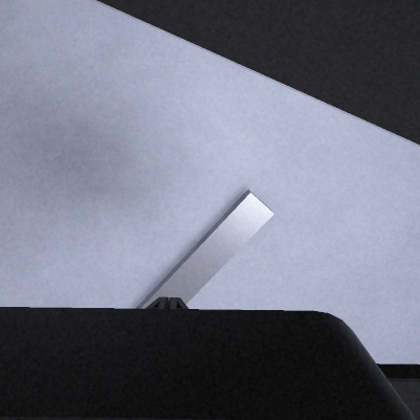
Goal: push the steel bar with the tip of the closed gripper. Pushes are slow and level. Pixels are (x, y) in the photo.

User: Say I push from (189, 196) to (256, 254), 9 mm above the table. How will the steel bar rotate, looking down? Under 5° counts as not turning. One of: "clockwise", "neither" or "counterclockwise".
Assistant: clockwise
